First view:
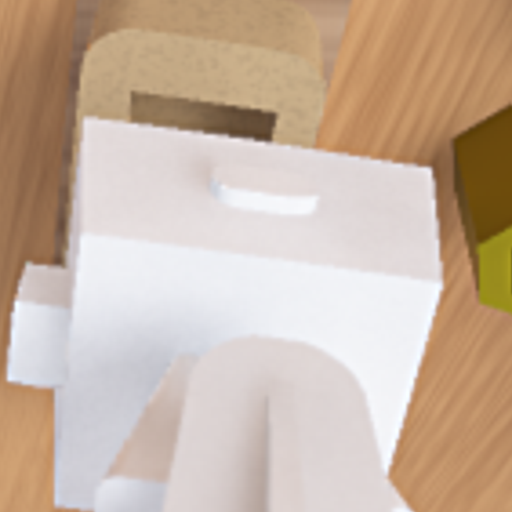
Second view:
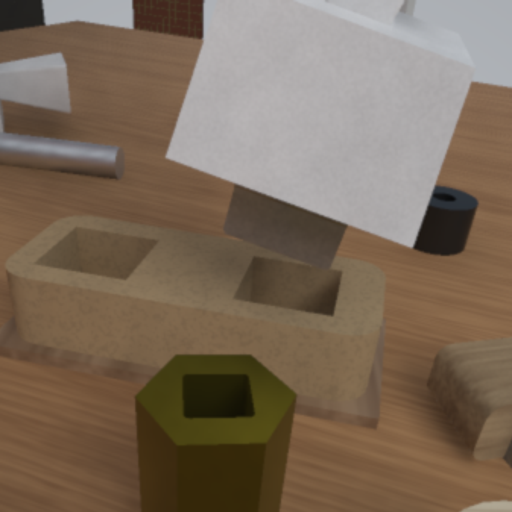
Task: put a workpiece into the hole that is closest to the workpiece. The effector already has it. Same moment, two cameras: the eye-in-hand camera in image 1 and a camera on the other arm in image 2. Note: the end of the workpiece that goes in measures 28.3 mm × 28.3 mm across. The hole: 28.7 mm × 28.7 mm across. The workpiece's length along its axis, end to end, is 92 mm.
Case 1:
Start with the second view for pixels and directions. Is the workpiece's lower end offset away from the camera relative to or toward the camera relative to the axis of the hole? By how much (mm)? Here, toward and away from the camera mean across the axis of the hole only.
toward, 7.9 mm

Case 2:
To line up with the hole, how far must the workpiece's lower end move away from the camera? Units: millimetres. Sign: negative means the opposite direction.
+7.9

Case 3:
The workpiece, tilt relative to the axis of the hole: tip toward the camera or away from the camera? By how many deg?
away, 1°

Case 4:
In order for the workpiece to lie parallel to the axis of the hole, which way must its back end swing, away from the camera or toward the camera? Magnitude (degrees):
away, 1°
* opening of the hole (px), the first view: [194, 161]
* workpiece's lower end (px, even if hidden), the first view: [230, 238]
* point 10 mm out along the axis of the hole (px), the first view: [192, 190]
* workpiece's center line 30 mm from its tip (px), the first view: [233, 318]
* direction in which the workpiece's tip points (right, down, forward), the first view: [-0.06, -0.54, 0.84]
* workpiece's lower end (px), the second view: [284, 231]
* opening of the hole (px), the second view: [290, 284]
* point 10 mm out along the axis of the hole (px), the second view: [294, 253]
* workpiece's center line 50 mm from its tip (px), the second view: [353, 29]
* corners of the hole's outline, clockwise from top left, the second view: [253, 256], [342, 270], [333, 316], [232, 298]
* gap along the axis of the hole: 19.9 mm
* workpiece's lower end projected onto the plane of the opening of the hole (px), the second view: [277, 295]
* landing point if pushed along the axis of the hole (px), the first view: [232, 178]
